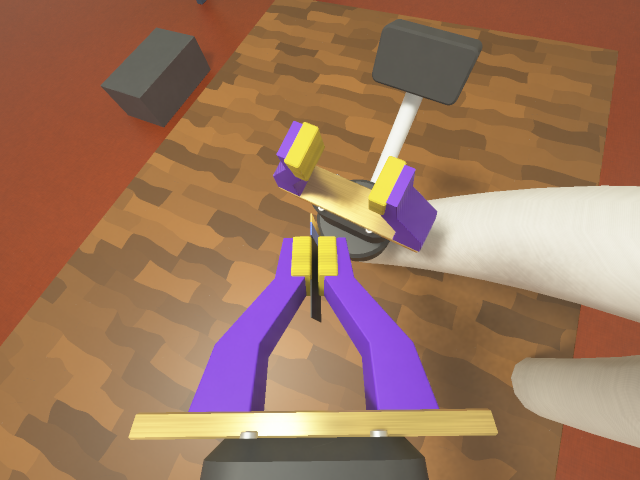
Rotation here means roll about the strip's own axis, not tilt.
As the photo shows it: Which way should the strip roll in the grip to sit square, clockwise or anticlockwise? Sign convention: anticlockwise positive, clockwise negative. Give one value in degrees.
-11
